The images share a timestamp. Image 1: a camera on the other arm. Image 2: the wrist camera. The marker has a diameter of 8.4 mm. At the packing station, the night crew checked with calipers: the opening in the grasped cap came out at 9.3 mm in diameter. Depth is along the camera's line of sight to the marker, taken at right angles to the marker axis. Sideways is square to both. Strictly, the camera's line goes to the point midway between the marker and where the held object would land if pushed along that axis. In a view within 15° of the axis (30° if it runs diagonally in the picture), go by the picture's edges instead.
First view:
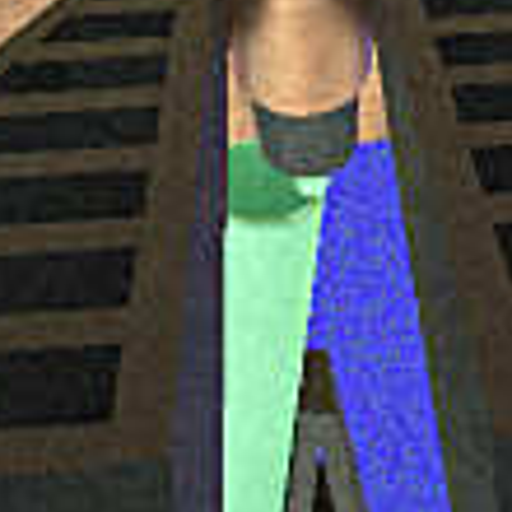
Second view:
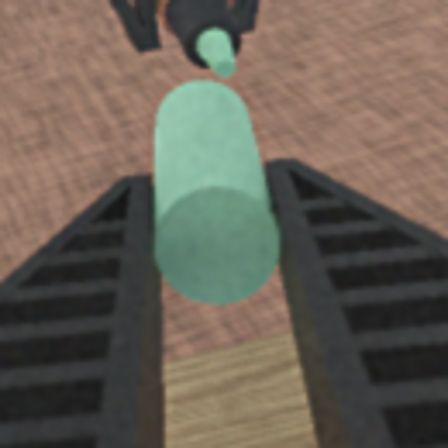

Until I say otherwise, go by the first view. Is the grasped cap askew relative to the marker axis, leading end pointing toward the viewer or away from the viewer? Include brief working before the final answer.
Leading end at (257, 180)
30 mm back along its center line: (224, 465)
If it were straight, that would be at (278, 367)
The difference has a component of 103.6 px toward the viewer
At about 11.07 px/mm, that's 103.6 / 11.07 = 9.4 mm
Its back end leans asin(9.4 / 30) = 18° that way, so its leading end points away from the viewer
Answer: Away
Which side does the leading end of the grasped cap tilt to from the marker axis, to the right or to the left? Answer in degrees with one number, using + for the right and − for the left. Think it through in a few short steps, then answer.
Leading end at (257, 180)
30 mm back along its center line: (224, 465)
If it were straight, that would be at (278, 367)
The difference has a component of 59.0 px to the left
At about 10.93 px/mm, that's 59.0 / 10.93 = 5.4 mm
Its back end leans asin(5.4 / 30) = 10° that way, so its leading end points to the right
Answer: +10
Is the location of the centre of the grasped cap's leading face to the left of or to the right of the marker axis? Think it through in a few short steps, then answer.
Leading end at (257, 180), marker at (311, 181)
Gap along the axis ≈ 5.1 mm
Pushed straight on, it lands at (253, 143)
Its miss has a component of 53.9 px to the left
Scale that way ≈ 12.57 px/mm
Offset = 53.9 / 12.57 = 4.3 mm
Answer: Left
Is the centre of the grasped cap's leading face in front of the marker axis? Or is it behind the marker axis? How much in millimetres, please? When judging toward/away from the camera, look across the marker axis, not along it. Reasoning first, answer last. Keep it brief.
The first view: leading end at (257, 180), marker at (311, 181)
The second view: leading end at (202, 125), marker at (225, 69)
Let g be the gap along the axis, d the offset away from the first view's camera, and s the offset to the right in the first view
s ≈ -4.3 mm
In the first view it looks -0.3 mm out along the axis: 0.55 g - 0.83 d - 0.03 s = -0.3
In the second view it looks 4.8 mm out along the axis: 0.59 g + 0.76 d + 0.28 s = 4.8
Solving: g = 5.1 mm, d = 3.9 mm
Answer: 3.9 mm behind
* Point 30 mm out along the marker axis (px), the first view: (325, 376)
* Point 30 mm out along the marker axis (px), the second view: (303, 230)
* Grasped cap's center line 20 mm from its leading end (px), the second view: (209, 186)
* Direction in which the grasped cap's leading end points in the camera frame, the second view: [0.02, -0.17, 0.99]
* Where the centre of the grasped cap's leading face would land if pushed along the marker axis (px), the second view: (192, 101)
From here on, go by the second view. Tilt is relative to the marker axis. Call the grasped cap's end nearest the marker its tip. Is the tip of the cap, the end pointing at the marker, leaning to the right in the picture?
Yes
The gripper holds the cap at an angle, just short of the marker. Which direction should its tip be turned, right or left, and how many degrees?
Left, 4 degrees
